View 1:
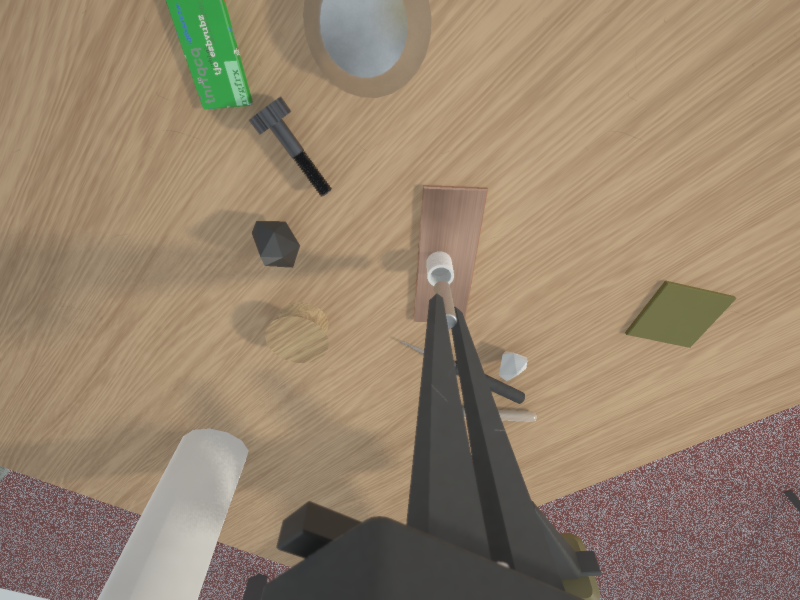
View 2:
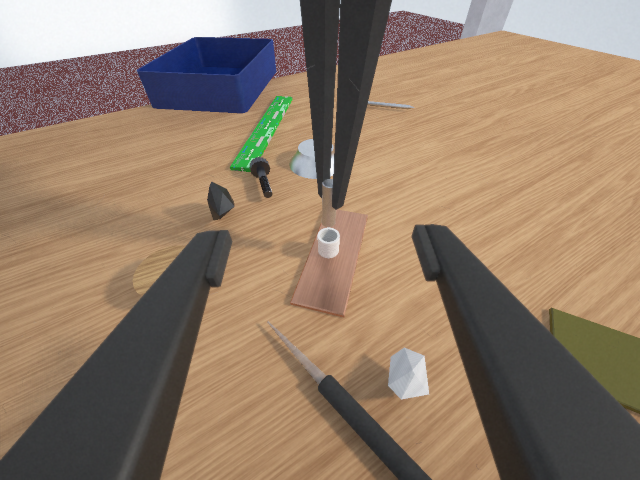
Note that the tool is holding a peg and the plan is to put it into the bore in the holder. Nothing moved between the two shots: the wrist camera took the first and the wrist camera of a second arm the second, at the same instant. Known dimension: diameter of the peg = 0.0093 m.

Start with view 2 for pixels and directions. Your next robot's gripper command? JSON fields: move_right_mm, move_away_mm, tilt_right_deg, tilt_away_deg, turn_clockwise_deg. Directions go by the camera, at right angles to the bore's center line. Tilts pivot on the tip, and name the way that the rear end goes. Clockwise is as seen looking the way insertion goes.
{"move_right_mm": 0.3, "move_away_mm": -0.3, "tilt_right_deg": -1, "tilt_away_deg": -2, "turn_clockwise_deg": 0}
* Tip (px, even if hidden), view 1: (441, 287)
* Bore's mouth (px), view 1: (440, 276)
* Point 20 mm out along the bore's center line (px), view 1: (443, 296)
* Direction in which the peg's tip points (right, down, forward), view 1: [0.00, -0.56, 0.83]
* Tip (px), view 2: (328, 223)
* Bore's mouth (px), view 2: (328, 235)
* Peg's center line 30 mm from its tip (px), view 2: (330, 185)
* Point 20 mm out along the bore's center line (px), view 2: (329, 214)
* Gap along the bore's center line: 11.8 mm
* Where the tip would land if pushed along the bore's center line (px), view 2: (328, 235)
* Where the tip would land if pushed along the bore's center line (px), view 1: (440, 276)
